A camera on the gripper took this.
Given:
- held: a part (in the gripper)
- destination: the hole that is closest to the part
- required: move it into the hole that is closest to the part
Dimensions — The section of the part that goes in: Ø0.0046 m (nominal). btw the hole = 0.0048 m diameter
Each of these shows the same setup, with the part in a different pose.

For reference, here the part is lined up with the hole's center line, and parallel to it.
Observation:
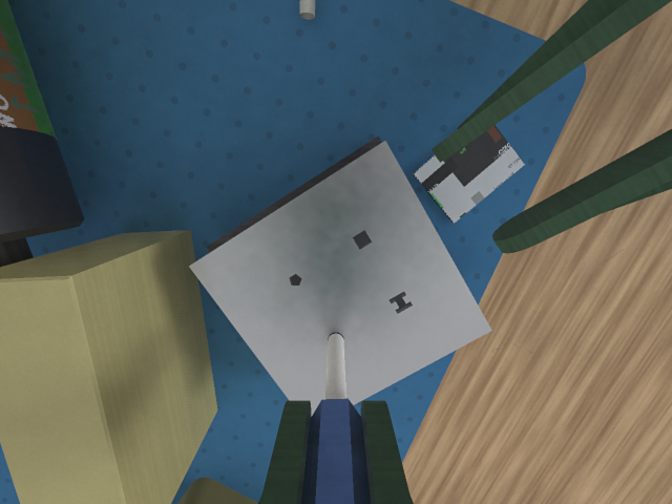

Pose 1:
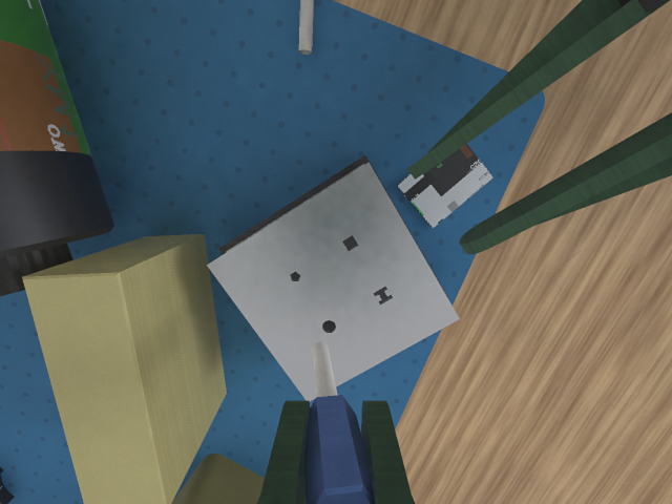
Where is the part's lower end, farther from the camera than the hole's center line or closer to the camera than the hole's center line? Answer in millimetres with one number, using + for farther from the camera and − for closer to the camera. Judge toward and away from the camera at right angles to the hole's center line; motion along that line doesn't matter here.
-2.0
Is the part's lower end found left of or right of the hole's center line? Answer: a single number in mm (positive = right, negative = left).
-2.3
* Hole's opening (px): (329, 326)
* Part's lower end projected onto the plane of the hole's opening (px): (322, 321)

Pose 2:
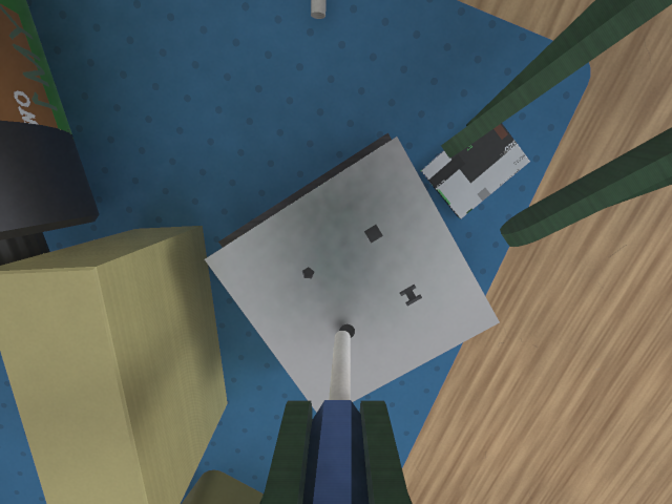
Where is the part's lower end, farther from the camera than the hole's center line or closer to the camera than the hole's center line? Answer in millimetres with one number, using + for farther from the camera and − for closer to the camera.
+0.1
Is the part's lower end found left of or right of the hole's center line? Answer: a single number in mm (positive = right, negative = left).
-1.5
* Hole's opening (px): (347, 331)
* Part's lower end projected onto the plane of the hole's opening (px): (342, 331)

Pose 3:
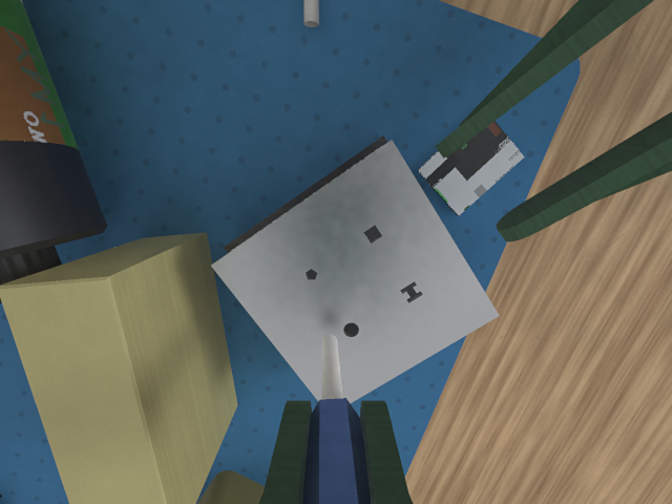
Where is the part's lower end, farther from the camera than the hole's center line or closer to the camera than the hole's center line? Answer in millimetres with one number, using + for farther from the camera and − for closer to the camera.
+0.2
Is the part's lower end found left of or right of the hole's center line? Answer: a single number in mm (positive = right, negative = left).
-6.7
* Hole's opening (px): (351, 329)
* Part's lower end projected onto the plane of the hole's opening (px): (329, 331)
